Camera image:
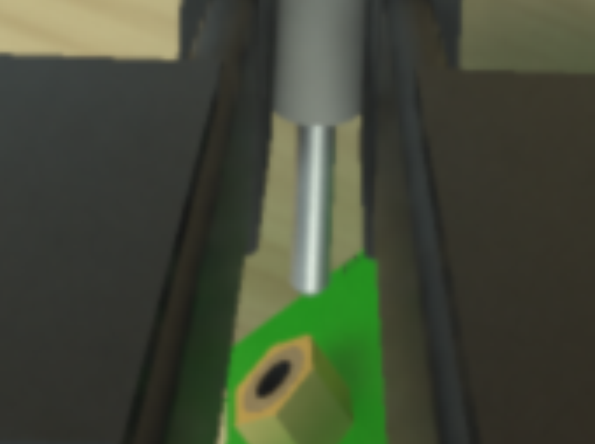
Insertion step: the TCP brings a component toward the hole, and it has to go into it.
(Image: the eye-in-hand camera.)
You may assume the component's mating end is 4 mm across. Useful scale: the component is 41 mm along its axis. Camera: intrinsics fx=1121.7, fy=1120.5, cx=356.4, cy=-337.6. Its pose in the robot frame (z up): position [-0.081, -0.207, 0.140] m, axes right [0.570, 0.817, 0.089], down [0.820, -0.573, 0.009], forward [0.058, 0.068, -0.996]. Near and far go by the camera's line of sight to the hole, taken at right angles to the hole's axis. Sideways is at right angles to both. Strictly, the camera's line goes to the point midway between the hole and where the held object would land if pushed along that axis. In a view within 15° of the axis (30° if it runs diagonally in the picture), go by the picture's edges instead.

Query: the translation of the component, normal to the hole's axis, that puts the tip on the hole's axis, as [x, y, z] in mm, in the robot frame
[0.0, -9.6, -4.5]
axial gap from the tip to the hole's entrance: 7.8 mm
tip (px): [309, 286]
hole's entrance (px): [273, 379]
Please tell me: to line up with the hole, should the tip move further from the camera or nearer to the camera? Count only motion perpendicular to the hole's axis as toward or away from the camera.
further
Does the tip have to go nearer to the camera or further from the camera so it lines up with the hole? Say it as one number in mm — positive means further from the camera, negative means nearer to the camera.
+7.2
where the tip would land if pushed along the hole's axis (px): [354, 348]
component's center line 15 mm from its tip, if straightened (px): [221, 165]
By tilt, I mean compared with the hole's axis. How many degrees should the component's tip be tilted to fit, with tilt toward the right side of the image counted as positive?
34°
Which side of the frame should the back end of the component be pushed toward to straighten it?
Left
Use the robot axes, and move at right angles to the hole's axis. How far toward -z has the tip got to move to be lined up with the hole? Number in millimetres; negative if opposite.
+4.5
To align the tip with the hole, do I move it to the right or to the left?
left
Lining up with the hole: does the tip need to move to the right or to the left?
left
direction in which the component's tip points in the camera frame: [-0.04, 1.00, 0.04]
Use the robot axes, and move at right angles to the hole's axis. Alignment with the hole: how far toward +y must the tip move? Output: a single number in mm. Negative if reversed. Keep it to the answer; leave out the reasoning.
-9.6
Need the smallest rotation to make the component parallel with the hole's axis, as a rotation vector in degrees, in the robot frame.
[0, -2, 37]
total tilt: 37°
